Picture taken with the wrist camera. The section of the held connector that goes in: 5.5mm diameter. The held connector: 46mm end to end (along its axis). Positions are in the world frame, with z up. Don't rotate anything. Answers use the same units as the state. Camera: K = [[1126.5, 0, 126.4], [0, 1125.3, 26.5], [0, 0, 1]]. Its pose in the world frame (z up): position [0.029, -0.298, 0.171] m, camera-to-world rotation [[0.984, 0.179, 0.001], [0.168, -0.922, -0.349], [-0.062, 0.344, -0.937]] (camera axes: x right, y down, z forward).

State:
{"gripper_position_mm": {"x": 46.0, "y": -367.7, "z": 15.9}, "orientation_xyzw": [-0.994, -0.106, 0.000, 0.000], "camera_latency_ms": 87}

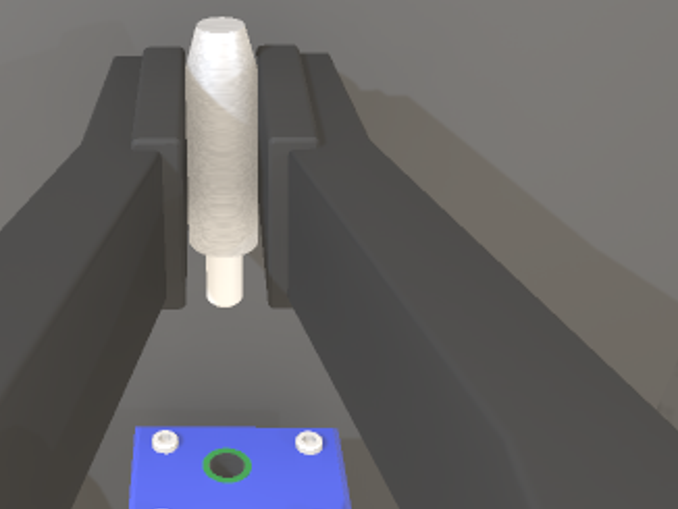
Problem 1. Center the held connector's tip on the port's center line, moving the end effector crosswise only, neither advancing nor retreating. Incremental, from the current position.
{"x": 0.0, "y": 0.0, "z": -0.1}

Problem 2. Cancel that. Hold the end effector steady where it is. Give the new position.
{"x": 46.0, "y": -367.7, "z": 15.9}
